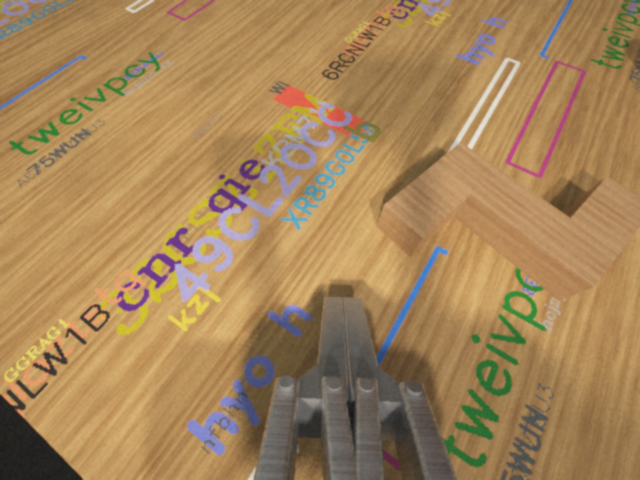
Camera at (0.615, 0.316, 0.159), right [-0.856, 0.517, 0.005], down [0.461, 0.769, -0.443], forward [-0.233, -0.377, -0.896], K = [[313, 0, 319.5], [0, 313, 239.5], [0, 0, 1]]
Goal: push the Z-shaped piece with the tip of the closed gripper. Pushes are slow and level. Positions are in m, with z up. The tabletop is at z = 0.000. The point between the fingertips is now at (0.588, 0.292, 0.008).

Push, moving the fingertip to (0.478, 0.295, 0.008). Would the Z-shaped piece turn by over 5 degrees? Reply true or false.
false

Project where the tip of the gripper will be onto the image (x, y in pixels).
(510, 217)

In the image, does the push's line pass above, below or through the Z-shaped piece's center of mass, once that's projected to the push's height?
Through it
